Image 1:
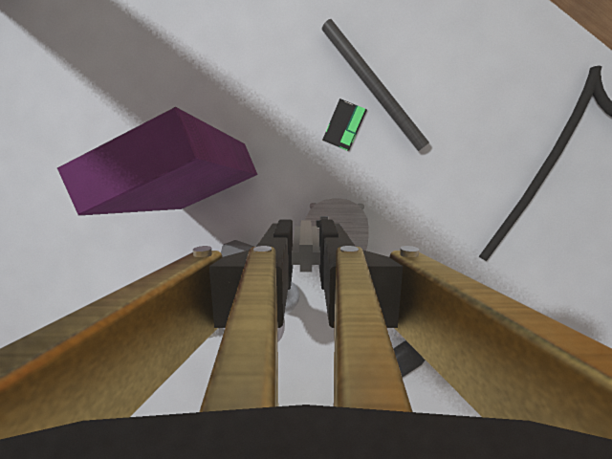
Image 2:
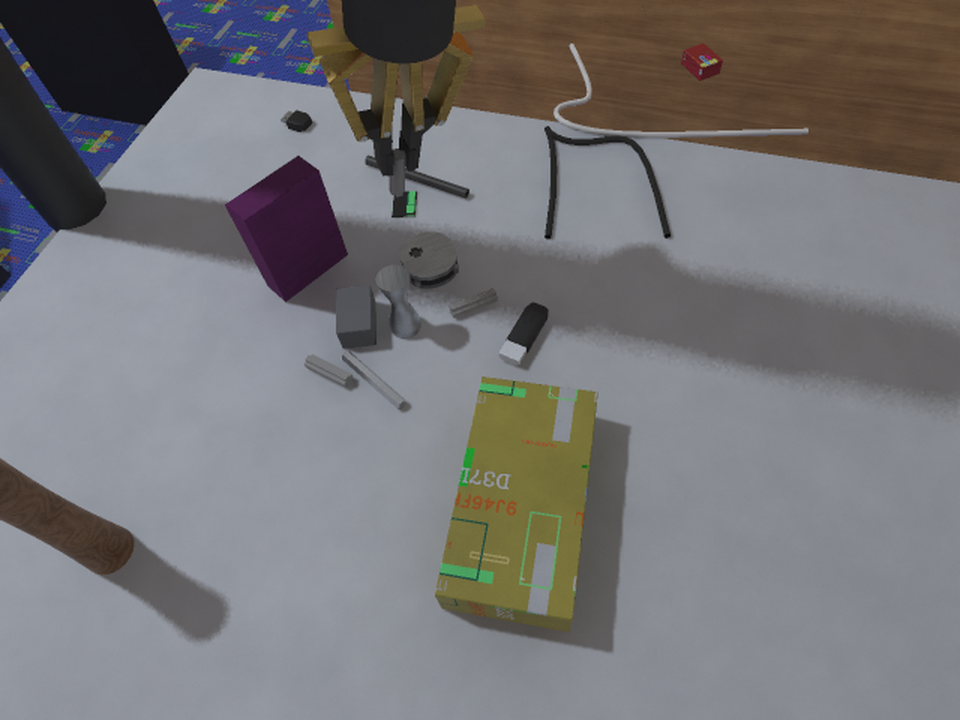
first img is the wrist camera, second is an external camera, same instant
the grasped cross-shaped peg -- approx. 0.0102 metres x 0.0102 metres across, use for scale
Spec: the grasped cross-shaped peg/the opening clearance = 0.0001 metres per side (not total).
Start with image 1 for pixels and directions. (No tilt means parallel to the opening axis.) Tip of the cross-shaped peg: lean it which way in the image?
Right

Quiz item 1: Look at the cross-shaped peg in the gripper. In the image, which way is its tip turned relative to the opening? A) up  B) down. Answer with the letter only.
A

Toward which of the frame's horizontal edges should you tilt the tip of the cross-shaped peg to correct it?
Toward the bottom edge

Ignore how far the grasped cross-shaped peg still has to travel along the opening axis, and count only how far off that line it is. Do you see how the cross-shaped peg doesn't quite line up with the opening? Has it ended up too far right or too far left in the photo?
It's ended up too far left.

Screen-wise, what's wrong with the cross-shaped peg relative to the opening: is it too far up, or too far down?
It's too far up on the screen.

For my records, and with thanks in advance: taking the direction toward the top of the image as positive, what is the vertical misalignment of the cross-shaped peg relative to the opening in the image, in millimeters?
+2 mm

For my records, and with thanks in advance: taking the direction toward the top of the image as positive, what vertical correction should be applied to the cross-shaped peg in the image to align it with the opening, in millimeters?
-2 mm
